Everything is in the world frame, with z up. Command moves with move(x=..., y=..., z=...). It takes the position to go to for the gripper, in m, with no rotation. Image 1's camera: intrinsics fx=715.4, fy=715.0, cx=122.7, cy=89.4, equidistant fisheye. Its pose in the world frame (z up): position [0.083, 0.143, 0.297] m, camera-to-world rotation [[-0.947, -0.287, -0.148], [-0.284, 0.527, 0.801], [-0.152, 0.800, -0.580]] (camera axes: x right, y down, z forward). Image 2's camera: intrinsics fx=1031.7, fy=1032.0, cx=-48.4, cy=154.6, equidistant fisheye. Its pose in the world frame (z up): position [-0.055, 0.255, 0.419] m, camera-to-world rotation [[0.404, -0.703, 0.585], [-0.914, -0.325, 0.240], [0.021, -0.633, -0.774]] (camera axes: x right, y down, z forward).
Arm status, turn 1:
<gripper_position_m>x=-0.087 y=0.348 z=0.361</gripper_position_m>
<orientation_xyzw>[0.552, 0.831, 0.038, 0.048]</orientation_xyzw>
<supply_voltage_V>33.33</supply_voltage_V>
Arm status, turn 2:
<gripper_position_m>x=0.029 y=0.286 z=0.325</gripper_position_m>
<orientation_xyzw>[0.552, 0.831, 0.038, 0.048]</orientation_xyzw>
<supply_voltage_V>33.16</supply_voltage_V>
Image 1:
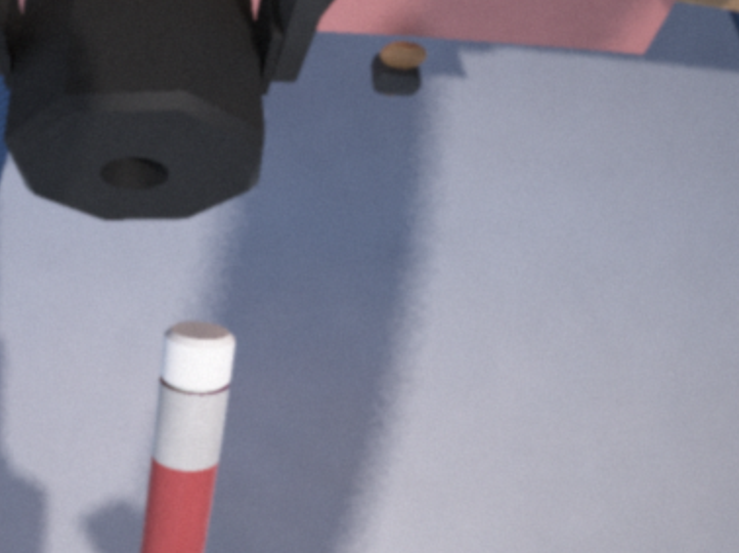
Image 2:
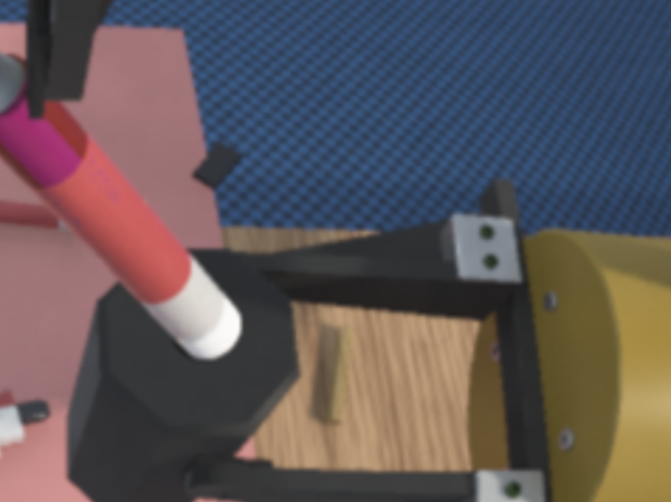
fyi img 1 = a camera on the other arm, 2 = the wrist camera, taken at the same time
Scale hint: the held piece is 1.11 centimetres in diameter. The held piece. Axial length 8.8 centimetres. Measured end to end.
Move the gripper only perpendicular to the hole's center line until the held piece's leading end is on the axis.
move(x=0.040, y=0.287, z=0.326)

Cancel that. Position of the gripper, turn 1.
x=-0.087 y=0.348 z=0.361
